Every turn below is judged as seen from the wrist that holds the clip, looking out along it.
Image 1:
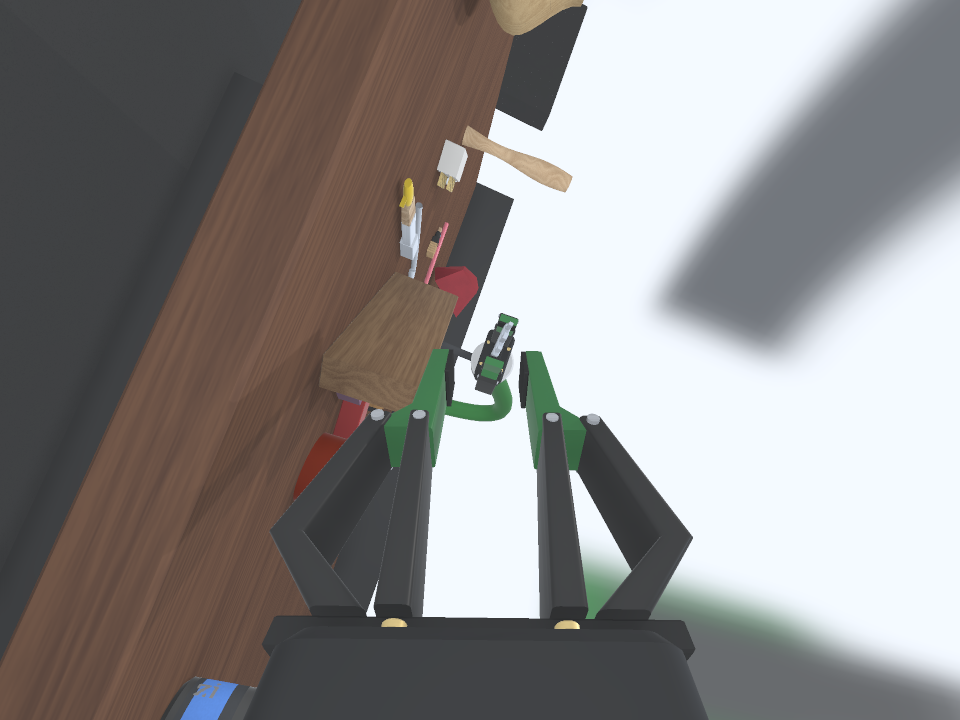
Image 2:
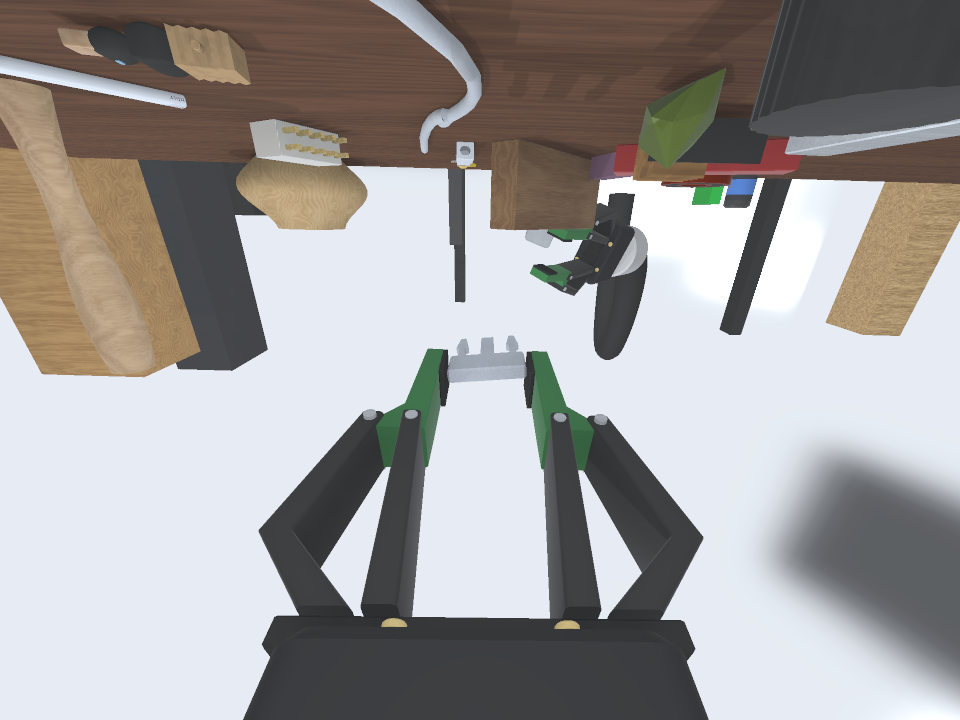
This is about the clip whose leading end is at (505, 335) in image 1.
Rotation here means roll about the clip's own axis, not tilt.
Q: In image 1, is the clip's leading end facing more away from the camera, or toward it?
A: toward
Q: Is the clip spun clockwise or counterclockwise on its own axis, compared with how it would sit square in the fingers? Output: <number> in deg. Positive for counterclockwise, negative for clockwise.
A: 5.8
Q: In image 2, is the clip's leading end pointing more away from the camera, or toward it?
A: away
